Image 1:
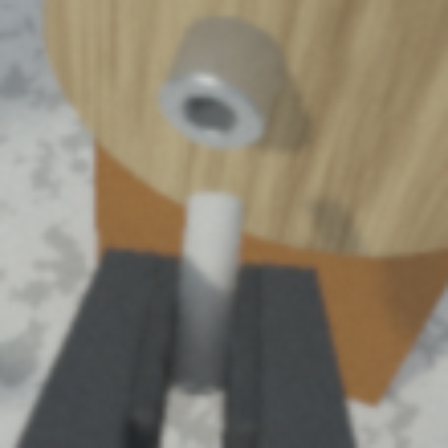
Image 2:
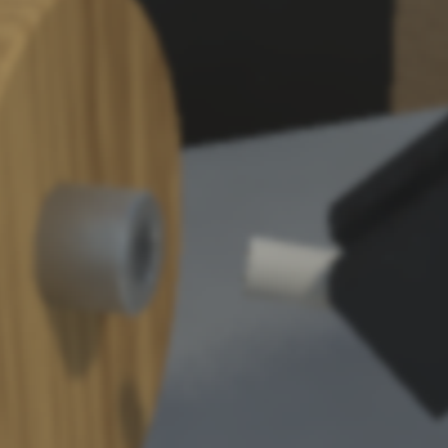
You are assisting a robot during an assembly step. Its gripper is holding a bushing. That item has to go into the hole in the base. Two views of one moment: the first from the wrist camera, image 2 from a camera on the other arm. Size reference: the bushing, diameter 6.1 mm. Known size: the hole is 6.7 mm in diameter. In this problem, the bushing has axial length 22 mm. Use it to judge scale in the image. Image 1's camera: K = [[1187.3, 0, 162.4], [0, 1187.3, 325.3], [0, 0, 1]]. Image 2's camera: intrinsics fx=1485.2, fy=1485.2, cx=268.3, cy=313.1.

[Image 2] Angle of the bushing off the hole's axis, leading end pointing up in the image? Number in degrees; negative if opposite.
3.6

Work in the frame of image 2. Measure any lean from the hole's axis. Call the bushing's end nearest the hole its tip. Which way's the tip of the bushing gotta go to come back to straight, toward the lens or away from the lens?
Away

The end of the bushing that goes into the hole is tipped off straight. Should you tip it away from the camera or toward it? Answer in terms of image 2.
away

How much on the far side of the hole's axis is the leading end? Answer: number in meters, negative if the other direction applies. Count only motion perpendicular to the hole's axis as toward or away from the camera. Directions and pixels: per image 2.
0.0045

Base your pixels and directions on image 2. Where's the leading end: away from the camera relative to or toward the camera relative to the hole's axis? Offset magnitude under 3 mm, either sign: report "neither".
away

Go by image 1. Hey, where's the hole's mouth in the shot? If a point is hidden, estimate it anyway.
(209, 115)

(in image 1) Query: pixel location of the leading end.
(216, 202)

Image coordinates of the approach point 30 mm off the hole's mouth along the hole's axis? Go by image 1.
(122, 338)

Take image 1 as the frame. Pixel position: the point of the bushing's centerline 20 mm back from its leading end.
(198, 374)

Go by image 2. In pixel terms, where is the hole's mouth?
(144, 253)

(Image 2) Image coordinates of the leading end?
(247, 266)

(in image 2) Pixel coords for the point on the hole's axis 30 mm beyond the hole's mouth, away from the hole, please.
(439, 283)

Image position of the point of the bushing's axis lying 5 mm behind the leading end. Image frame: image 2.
(295, 274)

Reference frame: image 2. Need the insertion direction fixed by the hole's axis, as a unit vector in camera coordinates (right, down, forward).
[-0.97, -0.11, 0.24]

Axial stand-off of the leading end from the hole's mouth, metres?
0.0096 m

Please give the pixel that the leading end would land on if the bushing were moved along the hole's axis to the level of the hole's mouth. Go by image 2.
(158, 257)

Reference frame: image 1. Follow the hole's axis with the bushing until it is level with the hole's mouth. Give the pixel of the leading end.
(240, 136)
